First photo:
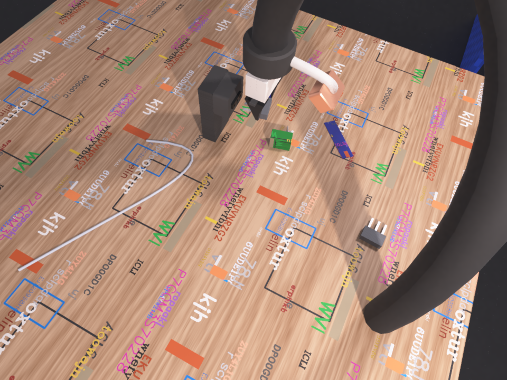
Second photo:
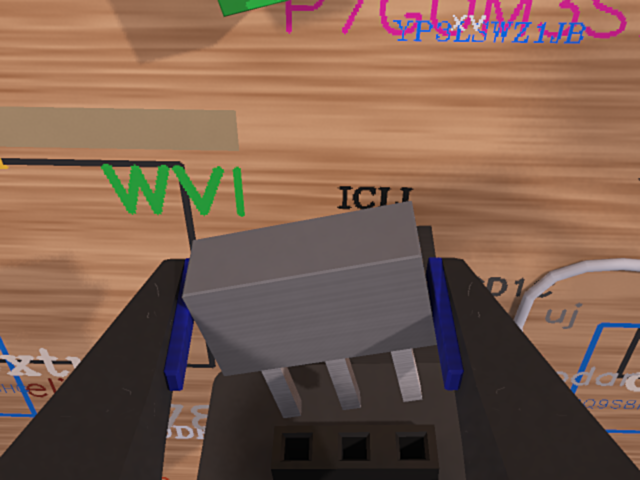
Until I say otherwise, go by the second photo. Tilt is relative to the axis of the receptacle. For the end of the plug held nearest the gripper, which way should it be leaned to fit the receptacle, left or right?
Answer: right

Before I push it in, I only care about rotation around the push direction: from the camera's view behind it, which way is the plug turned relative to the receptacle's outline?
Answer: Counterclockwise

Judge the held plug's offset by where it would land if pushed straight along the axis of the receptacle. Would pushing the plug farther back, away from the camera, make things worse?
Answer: Yes

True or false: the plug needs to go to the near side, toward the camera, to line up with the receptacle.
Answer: True

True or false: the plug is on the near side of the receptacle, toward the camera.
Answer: False
